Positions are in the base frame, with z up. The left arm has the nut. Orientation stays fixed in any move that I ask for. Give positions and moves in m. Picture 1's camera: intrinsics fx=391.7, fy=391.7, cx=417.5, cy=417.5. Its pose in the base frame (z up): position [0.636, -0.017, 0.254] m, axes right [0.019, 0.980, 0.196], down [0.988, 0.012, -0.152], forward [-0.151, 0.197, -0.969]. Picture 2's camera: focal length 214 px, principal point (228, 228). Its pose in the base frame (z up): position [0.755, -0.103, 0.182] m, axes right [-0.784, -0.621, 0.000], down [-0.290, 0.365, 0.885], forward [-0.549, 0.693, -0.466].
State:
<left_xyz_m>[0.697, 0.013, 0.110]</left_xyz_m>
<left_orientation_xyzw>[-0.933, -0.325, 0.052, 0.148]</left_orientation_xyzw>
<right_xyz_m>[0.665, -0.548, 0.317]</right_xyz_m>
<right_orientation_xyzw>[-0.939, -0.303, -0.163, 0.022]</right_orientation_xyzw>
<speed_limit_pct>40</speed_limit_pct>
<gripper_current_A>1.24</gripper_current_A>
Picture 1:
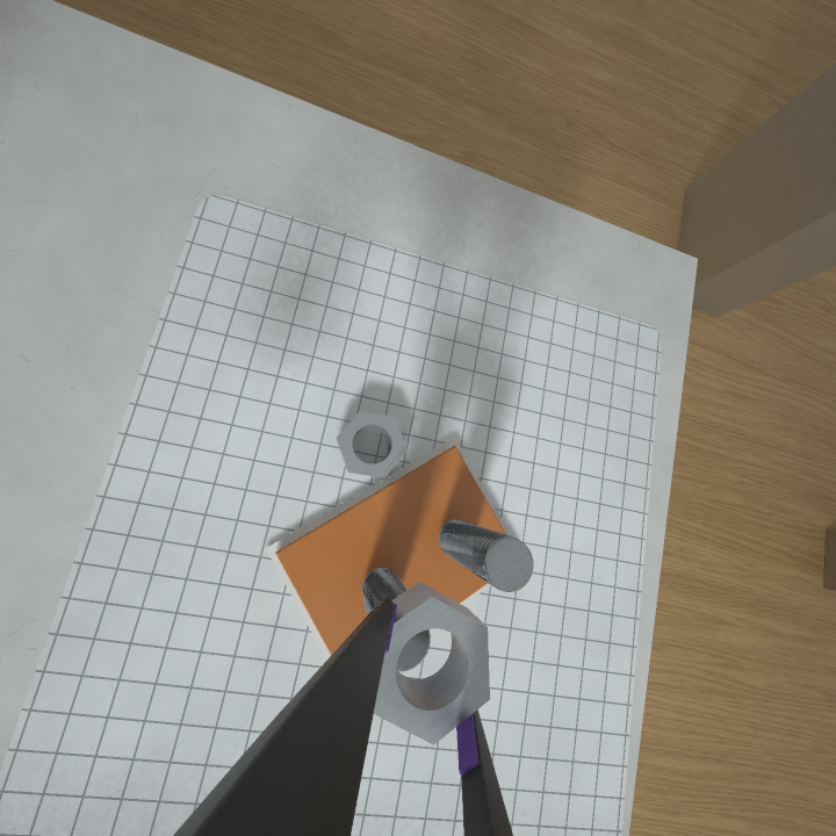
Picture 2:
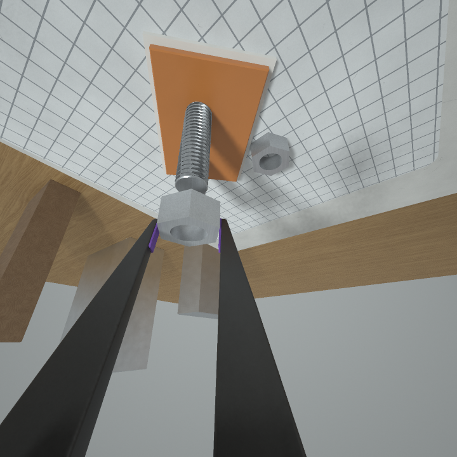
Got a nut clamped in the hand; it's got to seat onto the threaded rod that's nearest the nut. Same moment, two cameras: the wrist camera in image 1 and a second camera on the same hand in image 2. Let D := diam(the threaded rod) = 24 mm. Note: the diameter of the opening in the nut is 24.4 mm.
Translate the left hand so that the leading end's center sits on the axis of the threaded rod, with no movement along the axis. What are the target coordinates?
[0.701, 0.008, 0.110]
